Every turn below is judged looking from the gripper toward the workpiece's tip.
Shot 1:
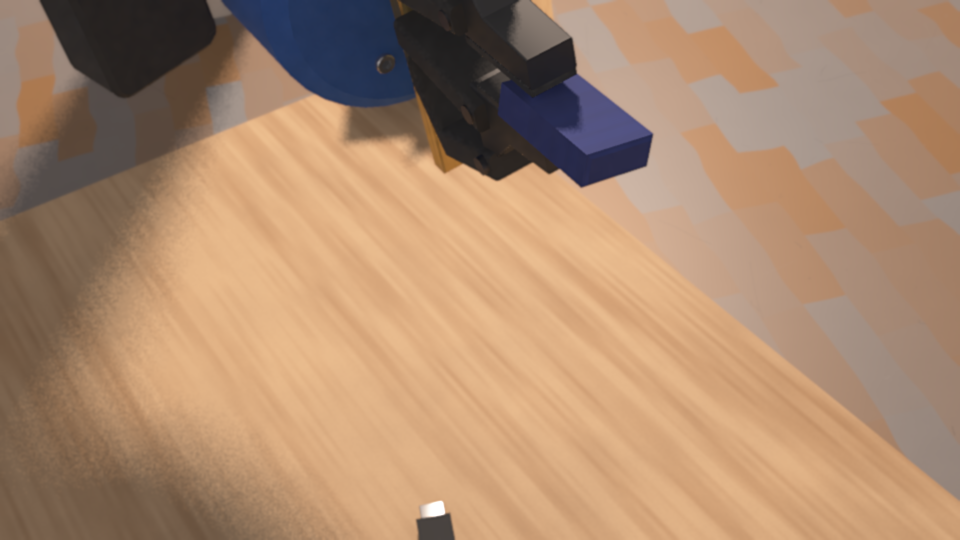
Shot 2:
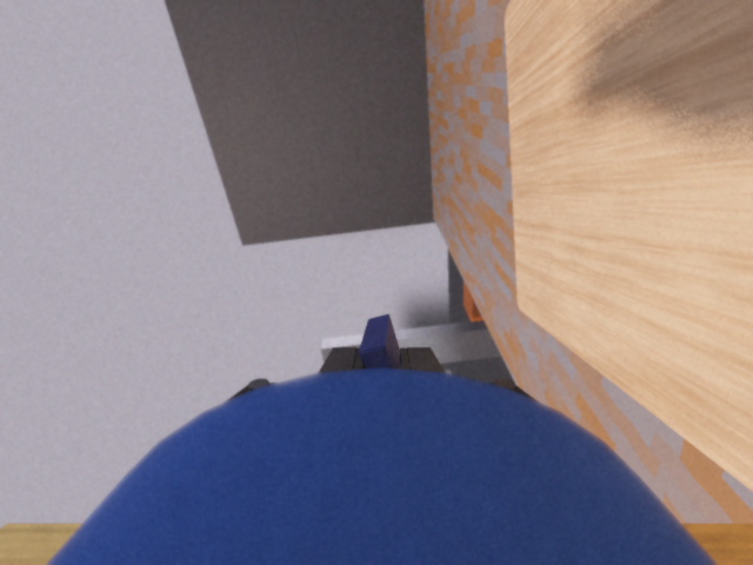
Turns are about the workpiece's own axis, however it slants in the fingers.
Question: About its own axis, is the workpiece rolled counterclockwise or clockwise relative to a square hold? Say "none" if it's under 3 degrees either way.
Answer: Counterclockwise
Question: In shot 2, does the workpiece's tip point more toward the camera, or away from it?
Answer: Away
